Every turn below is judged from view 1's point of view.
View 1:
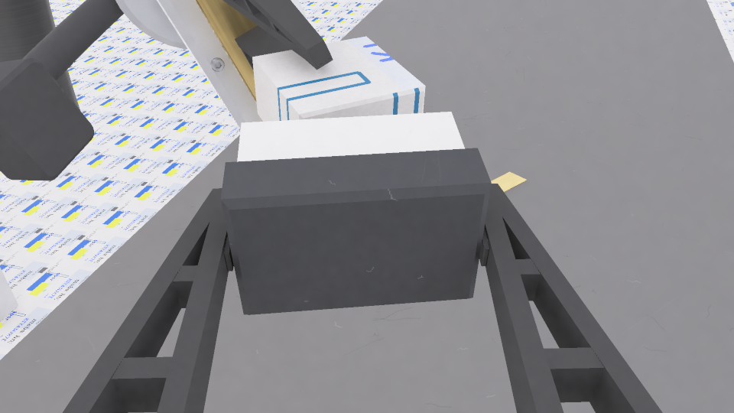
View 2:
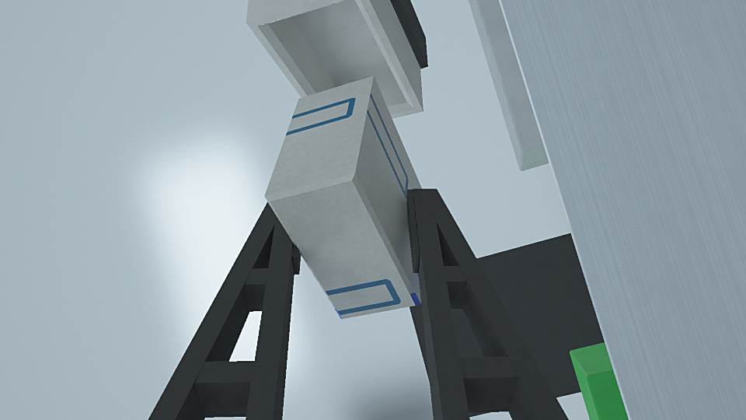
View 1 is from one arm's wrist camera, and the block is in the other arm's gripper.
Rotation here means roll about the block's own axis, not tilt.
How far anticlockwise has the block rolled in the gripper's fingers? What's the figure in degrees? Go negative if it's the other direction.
-22
